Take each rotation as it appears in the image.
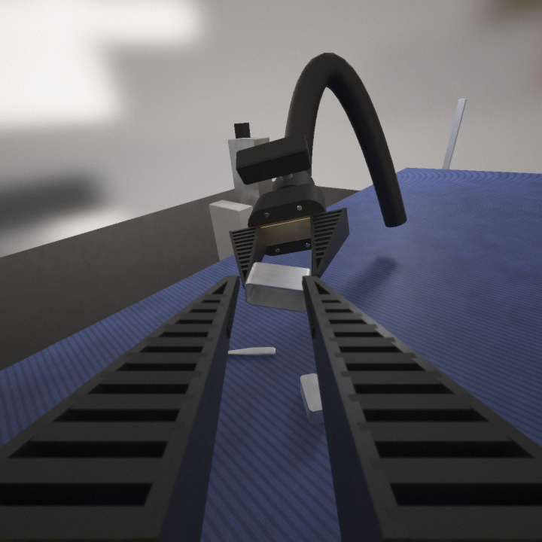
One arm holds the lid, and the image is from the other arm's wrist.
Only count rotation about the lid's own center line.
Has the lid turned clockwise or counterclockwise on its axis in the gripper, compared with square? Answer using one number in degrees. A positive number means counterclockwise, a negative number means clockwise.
-16.8
